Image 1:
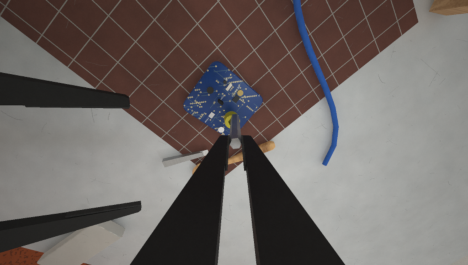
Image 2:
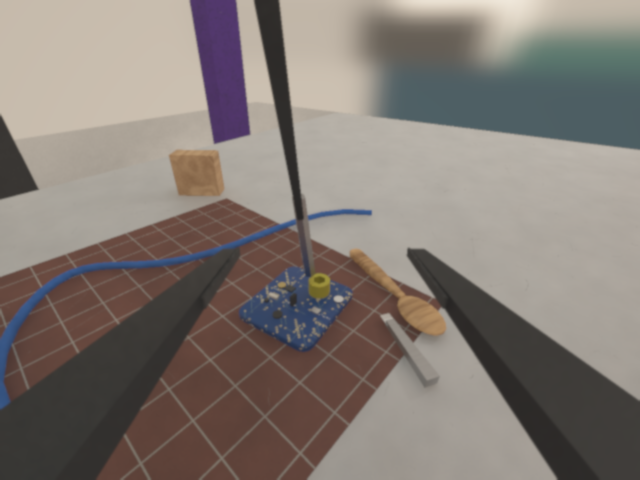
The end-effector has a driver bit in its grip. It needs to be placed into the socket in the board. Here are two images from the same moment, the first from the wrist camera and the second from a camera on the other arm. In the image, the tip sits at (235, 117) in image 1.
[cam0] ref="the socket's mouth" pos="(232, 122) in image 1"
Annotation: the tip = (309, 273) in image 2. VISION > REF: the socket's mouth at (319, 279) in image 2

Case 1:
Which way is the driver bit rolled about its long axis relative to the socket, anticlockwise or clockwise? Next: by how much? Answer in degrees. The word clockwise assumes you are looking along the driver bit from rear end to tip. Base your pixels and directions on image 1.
Hard to tell from this view: somewhere between 1 degree clockwise and 27 degrees anticlockwise. A closer look or another angle would help.

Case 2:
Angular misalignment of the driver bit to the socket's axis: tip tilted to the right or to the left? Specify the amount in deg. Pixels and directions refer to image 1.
Right, 5 degrees

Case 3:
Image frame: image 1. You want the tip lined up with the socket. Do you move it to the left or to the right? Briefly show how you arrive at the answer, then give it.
Tip at (235, 117), socket at (232, 122)
Gap along the axis ≈ 5.0 mm
Pushed straight in, it lands at (234, 115)
Its miss has a component of 3.8 px to the right
Scale that way ≈ 0.91 px/mm
Offset = 3.8 / 0.91 = 4.2 mm
So: Left

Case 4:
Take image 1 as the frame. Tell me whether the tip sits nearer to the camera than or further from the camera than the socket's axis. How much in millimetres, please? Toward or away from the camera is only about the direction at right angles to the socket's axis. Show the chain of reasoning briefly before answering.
Image 1: tip at (235, 117), socket at (232, 122)
Image 2: tip at (309, 273), socket at (319, 279)
Let g be the gap along the axis, d the offset away from image 1's camera, and s the offset to the right in image 1
s ≈ 4.1 mm
In image 1 it looks -3.7 mm out along the axis: 0.41 g + 0.91 d - 0.02 s = -3.7
In image 2 it looks 4.6 mm out along the axis: 0.78 g + 0.27 d + 0.57 s = 4.6
Solving: g = 5.1 mm, d = -6.3 mm
So: Nearer, 6.3 mm

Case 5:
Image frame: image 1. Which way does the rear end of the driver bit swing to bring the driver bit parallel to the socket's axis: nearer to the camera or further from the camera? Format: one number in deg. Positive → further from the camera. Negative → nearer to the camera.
8

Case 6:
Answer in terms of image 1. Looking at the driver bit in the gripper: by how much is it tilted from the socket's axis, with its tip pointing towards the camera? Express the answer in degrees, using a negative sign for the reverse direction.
-8

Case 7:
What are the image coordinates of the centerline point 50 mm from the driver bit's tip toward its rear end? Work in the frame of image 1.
(235, 133)

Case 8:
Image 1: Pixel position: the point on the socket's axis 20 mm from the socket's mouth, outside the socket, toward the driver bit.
(235, 129)

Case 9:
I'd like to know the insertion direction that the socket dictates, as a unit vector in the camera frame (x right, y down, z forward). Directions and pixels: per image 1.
[-0.13, -0.44, 0.89]

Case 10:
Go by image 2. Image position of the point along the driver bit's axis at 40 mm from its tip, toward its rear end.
(303, 233)

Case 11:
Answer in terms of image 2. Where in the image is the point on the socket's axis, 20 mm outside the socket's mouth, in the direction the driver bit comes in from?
(319, 258)

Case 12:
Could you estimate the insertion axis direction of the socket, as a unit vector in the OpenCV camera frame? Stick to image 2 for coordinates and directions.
[-0.01, 0.85, 0.53]

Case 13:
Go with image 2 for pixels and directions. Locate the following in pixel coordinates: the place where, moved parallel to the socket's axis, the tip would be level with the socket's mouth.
(309, 278)
